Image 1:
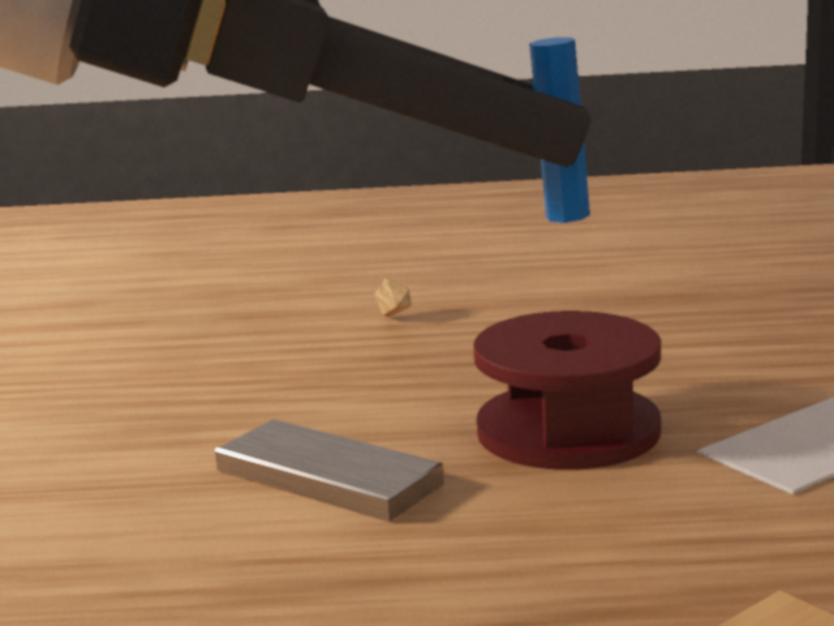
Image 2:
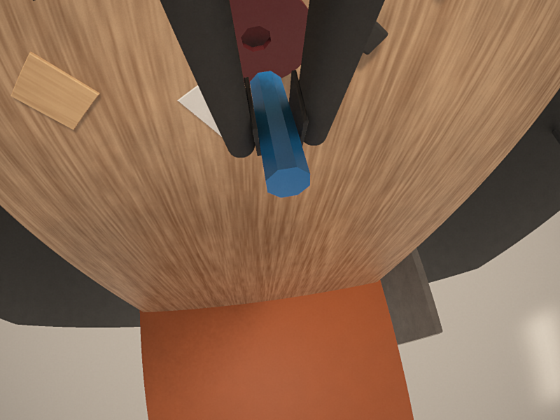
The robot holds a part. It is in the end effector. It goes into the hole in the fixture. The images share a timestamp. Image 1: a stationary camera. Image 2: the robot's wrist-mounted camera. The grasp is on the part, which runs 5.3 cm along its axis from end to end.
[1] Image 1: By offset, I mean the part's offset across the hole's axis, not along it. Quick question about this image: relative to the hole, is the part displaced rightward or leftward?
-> It's displaced rightward.
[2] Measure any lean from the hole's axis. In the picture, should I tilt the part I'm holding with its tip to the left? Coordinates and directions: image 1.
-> Yes
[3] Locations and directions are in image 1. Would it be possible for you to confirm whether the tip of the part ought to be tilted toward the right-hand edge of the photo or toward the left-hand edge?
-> It ought to be tilted toward the left-hand edge.
